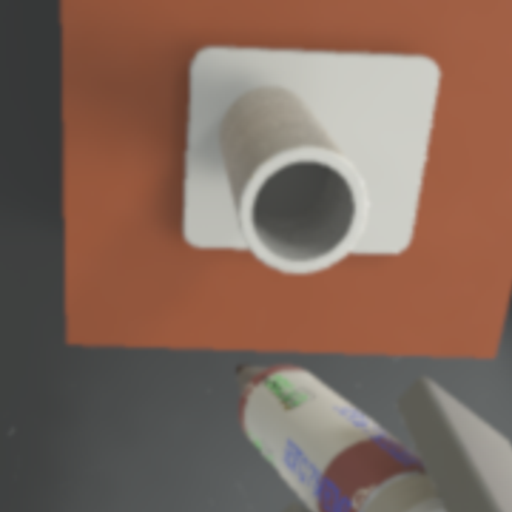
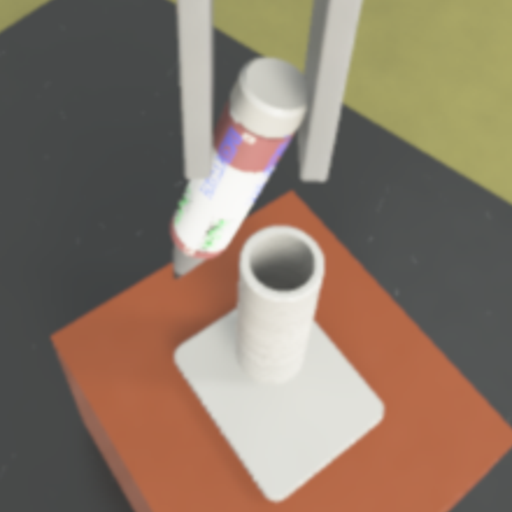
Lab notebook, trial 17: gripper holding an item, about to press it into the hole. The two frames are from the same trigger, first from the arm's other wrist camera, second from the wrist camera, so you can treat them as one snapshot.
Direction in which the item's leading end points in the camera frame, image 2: [-0.29, 0.60, 0.74]
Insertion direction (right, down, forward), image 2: [-0.02, 0.65, 0.76]
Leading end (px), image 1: [239, 369]
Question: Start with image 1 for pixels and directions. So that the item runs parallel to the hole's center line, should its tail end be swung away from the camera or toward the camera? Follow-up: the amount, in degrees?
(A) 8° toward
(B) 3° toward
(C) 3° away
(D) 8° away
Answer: D
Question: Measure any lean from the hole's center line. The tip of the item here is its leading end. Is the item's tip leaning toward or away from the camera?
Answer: It's leaning away from the camera.
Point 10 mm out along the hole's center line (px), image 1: [310, 228]
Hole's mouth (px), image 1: [303, 212]
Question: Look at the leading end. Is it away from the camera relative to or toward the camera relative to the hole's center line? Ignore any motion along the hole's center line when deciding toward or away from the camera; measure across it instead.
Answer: Away
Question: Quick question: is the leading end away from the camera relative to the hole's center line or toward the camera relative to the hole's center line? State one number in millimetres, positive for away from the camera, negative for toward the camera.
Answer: 26.0
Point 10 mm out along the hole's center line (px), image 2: [284, 244]
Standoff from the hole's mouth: 7.3 mm
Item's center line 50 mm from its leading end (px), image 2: [224, 185]
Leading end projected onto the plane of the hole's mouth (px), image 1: [237, 353]
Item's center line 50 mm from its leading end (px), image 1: [325, 449]
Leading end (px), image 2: [175, 277]
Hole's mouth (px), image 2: [282, 261]
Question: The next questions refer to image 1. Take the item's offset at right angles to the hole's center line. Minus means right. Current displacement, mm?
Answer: 21.2 mm
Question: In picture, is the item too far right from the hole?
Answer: No
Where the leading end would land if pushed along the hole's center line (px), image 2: [176, 289]
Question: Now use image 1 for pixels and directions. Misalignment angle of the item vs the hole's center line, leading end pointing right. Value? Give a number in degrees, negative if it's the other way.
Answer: -14
